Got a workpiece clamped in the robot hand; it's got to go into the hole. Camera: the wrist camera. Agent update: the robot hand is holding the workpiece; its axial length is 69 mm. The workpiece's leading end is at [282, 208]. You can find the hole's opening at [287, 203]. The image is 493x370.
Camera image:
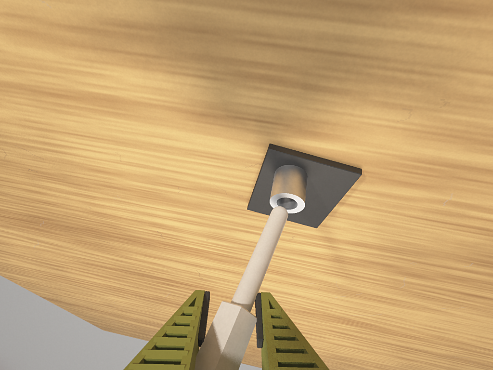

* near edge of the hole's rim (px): [287, 197]
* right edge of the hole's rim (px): [297, 205]
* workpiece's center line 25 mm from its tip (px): [260, 258]
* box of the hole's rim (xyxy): [276, 197, 297, 209]
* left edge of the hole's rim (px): [276, 202]
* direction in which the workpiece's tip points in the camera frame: [0.38, -0.68, 0.62]
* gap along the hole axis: 1.9 mm
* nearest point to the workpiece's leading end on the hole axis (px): [286, 207]
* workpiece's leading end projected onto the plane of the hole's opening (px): [282, 204]
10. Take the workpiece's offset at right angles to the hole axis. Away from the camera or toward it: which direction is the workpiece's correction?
Toward the camera.
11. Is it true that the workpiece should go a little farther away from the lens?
No
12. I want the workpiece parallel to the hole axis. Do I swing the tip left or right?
left
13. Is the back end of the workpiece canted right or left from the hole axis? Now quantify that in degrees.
11 deg left
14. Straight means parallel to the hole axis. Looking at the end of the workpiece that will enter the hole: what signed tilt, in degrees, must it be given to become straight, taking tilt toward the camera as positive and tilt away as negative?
5°
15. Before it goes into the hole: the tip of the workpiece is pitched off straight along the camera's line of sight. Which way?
Away from the lens
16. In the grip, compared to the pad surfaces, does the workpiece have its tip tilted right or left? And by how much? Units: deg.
22 deg right
